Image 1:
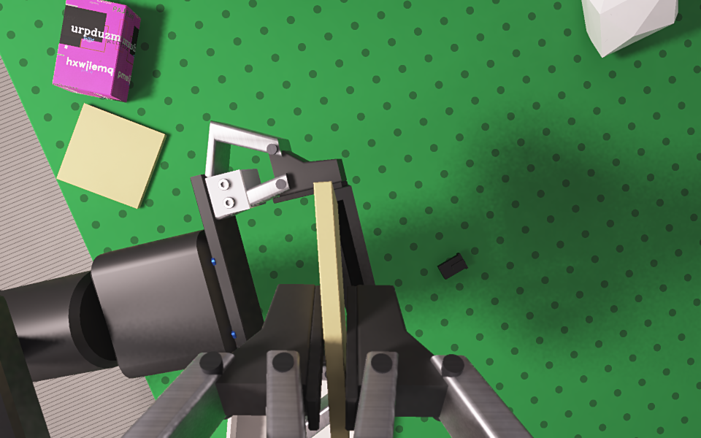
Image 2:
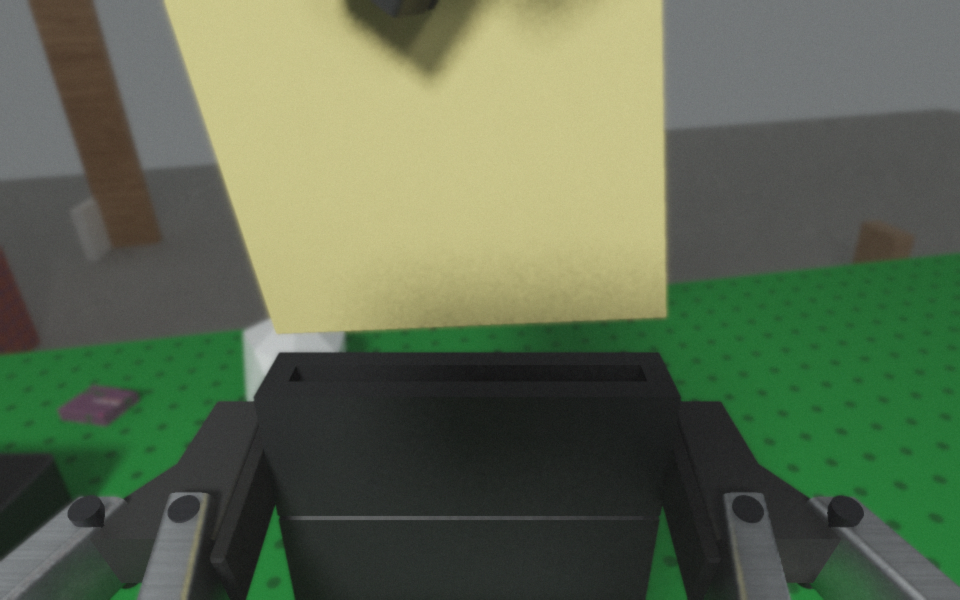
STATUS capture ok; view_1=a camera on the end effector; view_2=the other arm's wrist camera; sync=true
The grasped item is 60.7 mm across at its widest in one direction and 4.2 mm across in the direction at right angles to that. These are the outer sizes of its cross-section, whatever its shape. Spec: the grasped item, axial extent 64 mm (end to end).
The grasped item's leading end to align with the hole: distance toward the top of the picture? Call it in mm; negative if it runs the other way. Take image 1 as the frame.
+0.8

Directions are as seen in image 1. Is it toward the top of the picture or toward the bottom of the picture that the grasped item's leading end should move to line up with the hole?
up

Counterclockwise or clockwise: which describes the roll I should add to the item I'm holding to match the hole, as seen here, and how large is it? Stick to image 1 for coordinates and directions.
Counterclockwise, 10°.

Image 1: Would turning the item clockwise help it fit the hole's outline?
No.

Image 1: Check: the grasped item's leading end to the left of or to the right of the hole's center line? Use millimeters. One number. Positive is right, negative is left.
-7.2

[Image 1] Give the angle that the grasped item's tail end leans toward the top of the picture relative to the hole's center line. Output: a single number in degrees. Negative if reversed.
+8

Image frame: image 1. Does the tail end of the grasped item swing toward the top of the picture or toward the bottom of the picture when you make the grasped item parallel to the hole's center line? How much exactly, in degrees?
down, 8°

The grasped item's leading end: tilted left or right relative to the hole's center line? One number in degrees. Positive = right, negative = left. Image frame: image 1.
+1

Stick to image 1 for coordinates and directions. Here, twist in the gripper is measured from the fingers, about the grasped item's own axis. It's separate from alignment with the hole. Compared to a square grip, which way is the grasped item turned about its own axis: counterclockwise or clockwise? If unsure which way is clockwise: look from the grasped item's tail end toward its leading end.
counterclockwise
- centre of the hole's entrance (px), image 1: (355, 274)
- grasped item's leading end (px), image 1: (337, 285)
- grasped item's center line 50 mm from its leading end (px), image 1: (333, 304)
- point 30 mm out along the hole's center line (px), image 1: (358, 293)
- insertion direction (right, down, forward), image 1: [-0.04, -0.09, 1.00]
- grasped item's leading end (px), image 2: (460, 320)
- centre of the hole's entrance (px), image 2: (468, 373)
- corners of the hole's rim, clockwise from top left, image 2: (296, 365), (640, 365), (647, 381), (288, 381)
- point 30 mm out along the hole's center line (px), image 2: (466, 208)
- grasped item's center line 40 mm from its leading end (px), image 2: (409, 42)
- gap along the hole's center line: 14.4 mm
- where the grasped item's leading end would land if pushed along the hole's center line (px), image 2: (461, 397)
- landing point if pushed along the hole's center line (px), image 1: (337, 276)

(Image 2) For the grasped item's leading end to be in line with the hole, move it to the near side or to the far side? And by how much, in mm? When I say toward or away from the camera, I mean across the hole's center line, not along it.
far side, 7.1 mm

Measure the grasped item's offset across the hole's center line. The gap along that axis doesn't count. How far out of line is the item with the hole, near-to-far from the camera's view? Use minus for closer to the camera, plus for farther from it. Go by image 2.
-7.1 mm
